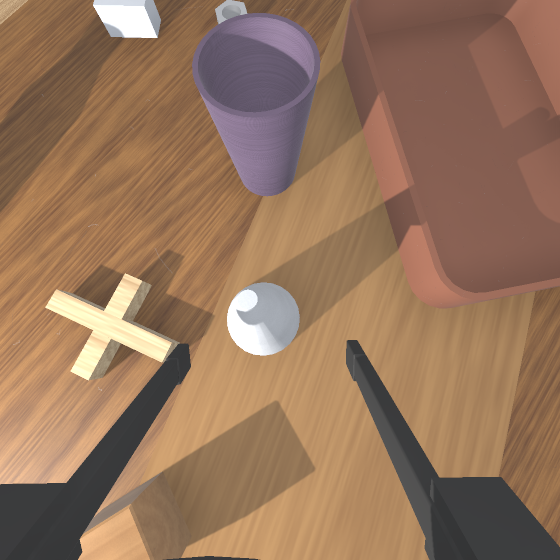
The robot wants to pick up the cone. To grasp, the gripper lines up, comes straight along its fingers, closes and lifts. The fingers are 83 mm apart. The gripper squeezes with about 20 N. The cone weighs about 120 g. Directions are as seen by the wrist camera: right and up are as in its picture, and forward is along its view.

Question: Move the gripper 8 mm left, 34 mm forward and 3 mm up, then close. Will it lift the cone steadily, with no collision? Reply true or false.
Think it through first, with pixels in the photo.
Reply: Open fingertips: [193, 337] and [321, 334]
Their height above the table: 65 mm
Way in: clear.
The fingers overlap it by 3 mm from their tips.
They meet a corner or a slope.
That's too steep for friction to hold.
Answer: false
